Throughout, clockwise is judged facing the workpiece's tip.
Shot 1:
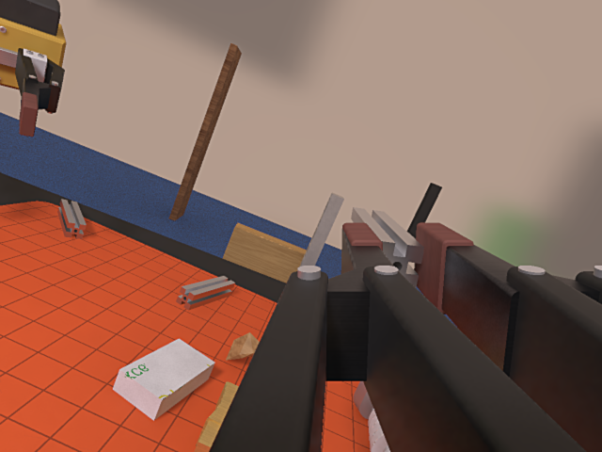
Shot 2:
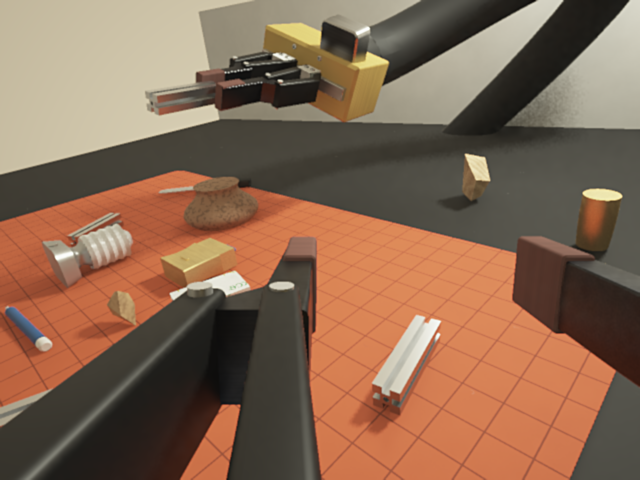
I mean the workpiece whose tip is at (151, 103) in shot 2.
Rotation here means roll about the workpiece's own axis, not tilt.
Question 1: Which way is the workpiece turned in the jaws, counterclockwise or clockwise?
Counterclockwise
